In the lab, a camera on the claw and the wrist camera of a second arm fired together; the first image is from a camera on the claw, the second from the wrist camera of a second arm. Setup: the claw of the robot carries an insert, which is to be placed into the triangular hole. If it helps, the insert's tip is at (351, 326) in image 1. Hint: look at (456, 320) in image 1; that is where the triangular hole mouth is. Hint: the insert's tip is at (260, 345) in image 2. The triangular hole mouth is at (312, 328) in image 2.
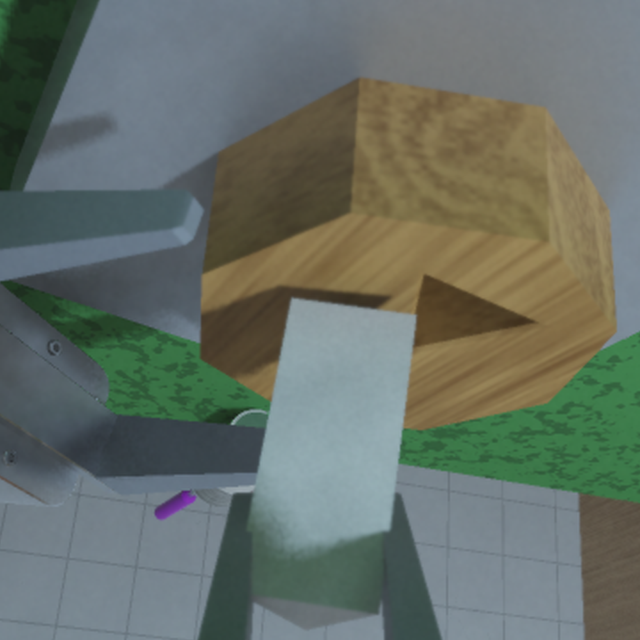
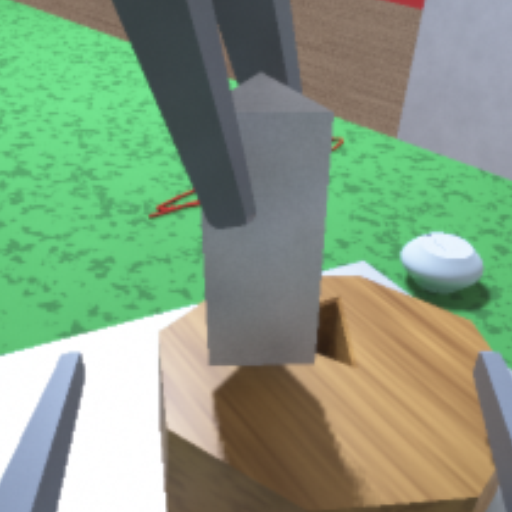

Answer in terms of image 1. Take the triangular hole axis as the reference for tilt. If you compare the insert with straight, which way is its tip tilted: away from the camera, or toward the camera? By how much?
Away from the camera, 3 degrees
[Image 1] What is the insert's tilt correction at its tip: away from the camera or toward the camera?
The tip needs 3° toward the camera.
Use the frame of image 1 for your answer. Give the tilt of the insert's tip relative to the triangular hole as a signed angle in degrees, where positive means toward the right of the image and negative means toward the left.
+4°
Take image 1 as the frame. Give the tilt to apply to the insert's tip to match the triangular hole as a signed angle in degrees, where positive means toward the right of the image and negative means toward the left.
-4°
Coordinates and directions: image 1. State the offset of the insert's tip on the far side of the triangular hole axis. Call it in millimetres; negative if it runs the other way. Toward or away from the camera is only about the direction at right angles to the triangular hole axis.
-7.2
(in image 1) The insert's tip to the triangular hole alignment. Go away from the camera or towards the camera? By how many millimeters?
away, 7.2 mm
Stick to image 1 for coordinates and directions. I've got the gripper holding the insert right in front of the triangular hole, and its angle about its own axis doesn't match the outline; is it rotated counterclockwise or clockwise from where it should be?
It's rotated 30° counterclockwise from where it should be.
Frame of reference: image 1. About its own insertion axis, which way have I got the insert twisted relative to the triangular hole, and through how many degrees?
Counterclockwise, through 30 degrees.
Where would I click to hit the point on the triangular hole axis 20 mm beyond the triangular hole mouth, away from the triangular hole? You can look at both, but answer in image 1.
(454, 402)
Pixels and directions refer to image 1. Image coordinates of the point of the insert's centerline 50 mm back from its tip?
(316, 547)
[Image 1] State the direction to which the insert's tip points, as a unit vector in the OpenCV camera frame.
[0.16, -0.91, 0.38]
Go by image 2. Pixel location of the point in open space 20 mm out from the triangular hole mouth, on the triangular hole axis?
(322, 266)
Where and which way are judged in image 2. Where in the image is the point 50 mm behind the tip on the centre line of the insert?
(262, 159)
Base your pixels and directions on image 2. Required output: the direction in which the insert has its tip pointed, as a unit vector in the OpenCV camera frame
[-0.02, 0.77, 0.63]
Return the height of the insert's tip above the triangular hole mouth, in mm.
6.2 mm
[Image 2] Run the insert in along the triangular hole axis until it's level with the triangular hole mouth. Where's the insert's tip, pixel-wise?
(258, 364)
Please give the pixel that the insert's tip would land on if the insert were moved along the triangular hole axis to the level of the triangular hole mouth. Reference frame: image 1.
(353, 301)
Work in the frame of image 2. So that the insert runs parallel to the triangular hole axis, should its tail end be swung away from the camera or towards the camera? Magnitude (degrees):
away, 4 degrees
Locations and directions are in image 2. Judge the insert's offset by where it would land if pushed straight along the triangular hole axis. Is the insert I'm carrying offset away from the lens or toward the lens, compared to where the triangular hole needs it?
It's offset toward the lens.
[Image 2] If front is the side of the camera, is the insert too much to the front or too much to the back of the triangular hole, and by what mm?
Too much to the front, 19.6 mm.
